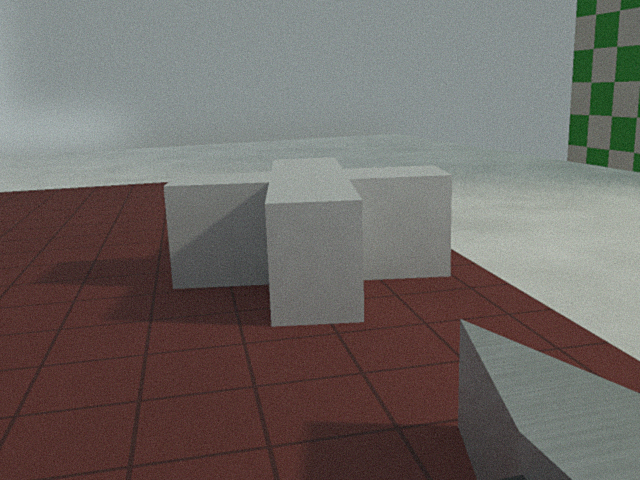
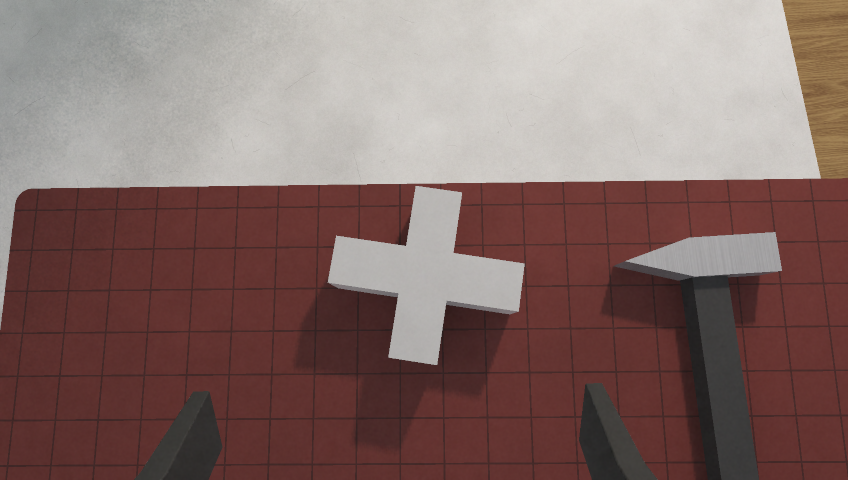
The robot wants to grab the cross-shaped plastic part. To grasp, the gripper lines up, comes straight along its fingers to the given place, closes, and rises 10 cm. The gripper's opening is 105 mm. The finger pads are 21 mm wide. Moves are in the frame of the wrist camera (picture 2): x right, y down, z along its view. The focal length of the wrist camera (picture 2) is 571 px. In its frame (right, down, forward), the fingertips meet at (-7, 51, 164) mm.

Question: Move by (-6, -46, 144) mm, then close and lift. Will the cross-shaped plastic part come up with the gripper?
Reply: No.

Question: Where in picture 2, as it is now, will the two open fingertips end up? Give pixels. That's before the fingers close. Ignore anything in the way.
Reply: (302, 250) and (497, 246)
